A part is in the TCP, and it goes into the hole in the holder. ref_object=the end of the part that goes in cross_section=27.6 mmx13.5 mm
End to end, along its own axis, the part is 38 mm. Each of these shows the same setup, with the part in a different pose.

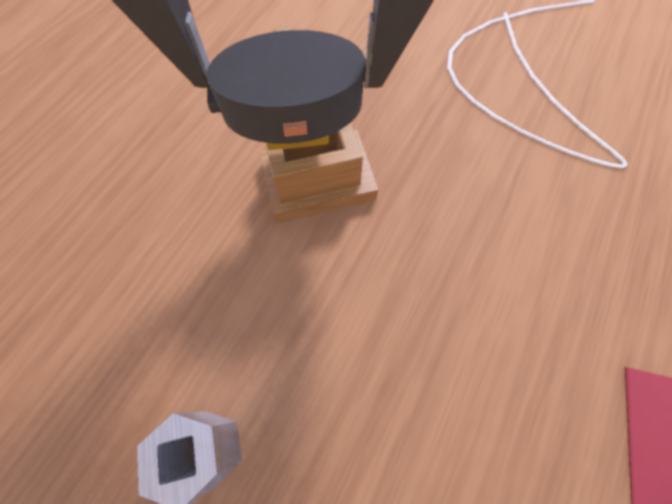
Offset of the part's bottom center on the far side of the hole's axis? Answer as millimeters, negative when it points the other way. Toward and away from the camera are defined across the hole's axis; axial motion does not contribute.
-3
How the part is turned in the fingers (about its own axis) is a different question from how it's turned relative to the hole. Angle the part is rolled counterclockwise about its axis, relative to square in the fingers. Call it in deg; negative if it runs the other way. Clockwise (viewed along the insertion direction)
8
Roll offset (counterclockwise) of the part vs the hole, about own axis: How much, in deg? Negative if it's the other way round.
-6
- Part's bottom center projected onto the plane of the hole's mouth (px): [299, 148]
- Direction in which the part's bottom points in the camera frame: [0.00, 0.37, 0.93]

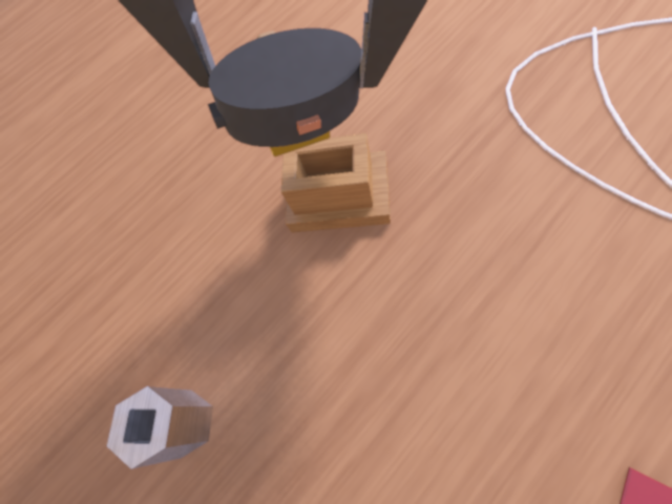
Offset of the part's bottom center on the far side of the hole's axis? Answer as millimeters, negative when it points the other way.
3
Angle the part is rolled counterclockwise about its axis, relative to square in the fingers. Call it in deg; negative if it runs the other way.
23
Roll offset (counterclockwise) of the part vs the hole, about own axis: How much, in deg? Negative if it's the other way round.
23
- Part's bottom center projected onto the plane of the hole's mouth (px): [308, 163]
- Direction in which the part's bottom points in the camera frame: [0.00, 0.40, 0.92]

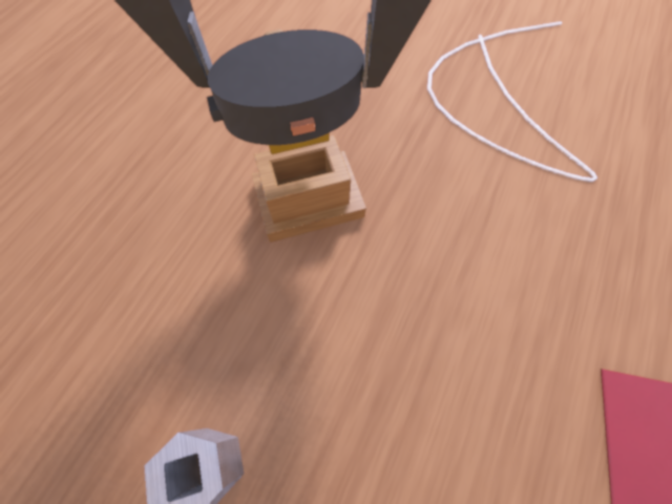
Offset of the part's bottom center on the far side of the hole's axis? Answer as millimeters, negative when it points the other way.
0
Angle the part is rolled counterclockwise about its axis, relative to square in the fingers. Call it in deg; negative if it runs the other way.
17
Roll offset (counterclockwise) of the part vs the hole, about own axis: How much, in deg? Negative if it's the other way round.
0
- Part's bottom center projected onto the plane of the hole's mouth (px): [301, 165]
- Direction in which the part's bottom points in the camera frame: [0.00, 0.39, 0.92]

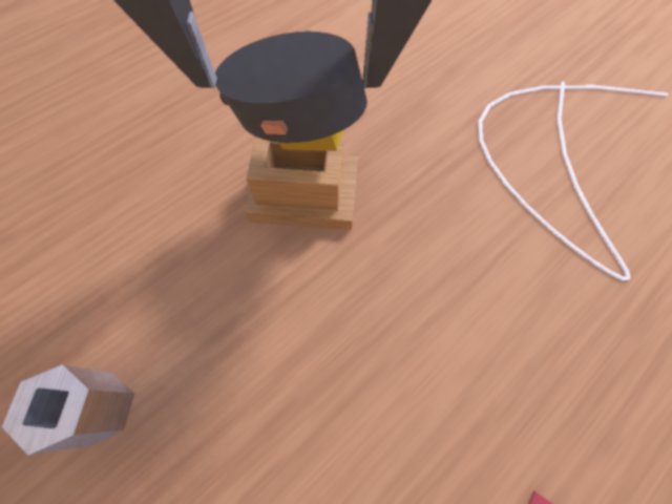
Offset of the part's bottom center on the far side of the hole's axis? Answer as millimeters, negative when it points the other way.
-2
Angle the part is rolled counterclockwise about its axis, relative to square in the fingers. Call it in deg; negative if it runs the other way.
-16
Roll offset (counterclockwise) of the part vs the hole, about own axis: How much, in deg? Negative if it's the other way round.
-11
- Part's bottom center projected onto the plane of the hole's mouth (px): [315, 157]
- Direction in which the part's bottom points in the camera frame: [0.27, 0.44, 0.86]

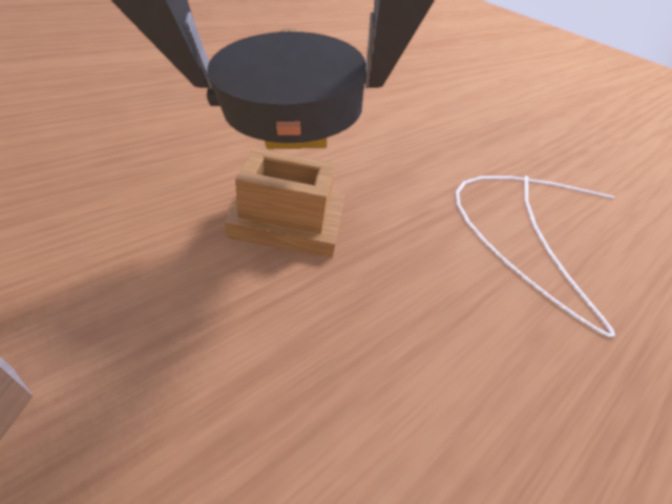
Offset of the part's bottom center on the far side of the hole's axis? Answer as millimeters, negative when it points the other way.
-1
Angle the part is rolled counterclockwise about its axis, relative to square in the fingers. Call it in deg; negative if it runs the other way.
1
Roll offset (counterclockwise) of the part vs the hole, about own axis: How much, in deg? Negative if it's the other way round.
11
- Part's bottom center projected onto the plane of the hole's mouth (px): [294, 172]
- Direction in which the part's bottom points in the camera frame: [0.00, 0.40, 0.92]

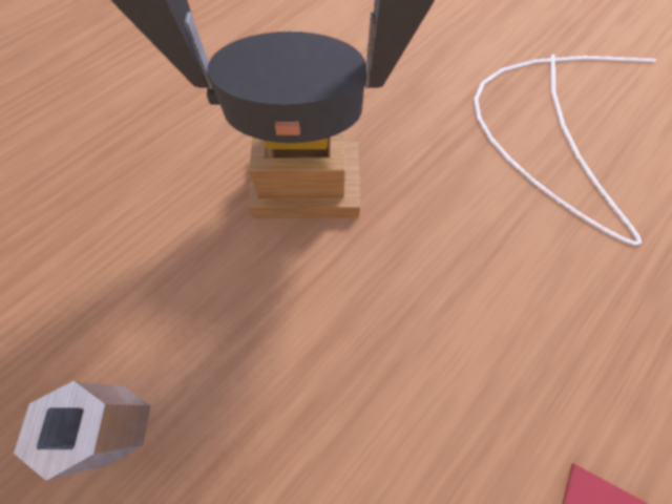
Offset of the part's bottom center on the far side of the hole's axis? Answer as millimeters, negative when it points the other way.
0
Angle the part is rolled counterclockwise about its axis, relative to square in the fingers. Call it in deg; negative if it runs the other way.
0
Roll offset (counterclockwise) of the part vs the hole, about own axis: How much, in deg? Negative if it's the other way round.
0
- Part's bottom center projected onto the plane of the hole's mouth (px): [298, 143]
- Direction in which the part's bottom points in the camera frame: [0.00, 0.40, 0.92]

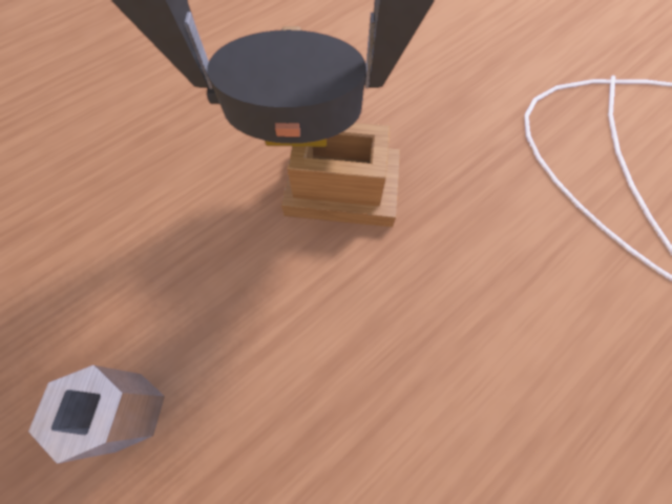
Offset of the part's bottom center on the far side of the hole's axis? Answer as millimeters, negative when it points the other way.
7
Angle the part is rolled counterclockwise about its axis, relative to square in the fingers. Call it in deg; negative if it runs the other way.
0
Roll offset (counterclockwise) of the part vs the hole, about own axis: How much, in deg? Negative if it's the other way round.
7
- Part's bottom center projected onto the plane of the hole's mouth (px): [296, 135]
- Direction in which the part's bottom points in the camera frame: [-0.01, 0.35, 0.94]

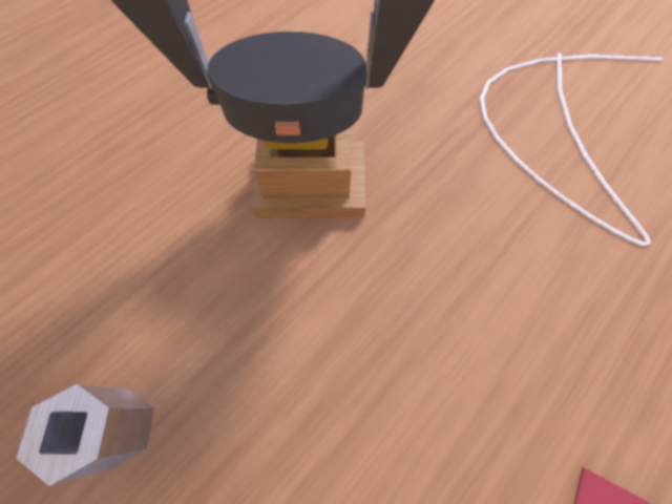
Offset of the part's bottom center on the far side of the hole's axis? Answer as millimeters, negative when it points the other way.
2
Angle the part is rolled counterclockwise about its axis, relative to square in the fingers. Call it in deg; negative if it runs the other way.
0
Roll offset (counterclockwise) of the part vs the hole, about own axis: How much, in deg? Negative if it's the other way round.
0
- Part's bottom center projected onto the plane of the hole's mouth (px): [297, 141]
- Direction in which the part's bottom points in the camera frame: [0.00, 0.40, 0.92]
